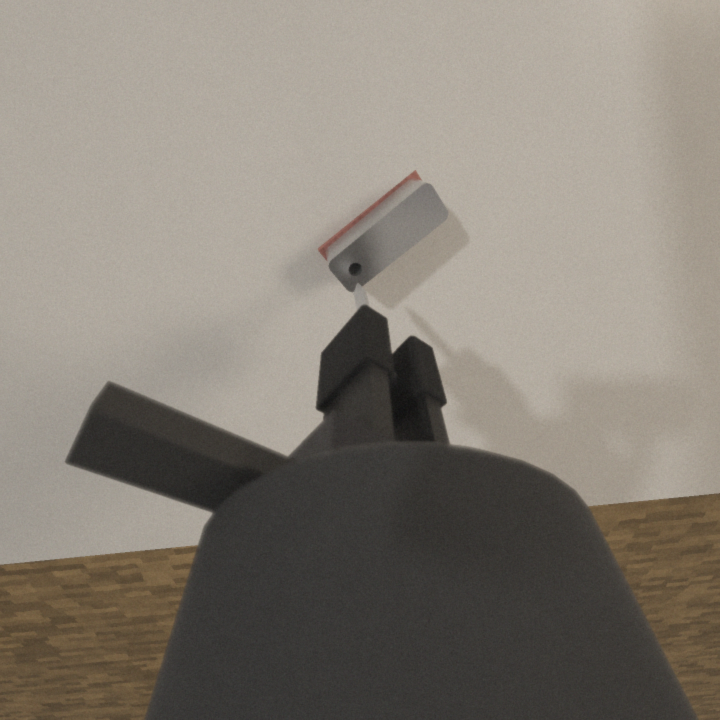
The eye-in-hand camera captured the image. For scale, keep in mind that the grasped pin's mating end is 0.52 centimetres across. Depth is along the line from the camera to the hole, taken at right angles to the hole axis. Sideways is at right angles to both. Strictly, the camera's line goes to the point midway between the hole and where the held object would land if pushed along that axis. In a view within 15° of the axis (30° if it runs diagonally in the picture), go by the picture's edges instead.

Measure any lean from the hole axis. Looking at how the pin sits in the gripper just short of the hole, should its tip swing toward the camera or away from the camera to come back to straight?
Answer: Its tip should swing 10° away from the camera.
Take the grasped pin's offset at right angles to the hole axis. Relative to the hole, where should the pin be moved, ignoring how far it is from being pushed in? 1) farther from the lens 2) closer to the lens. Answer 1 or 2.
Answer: 2
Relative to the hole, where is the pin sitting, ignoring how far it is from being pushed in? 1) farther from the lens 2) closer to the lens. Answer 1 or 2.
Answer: 1
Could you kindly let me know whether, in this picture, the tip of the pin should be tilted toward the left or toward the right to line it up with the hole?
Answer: The tip should be tilted toward the left.
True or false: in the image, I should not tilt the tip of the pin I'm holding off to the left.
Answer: False
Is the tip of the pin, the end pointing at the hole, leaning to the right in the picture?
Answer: Yes
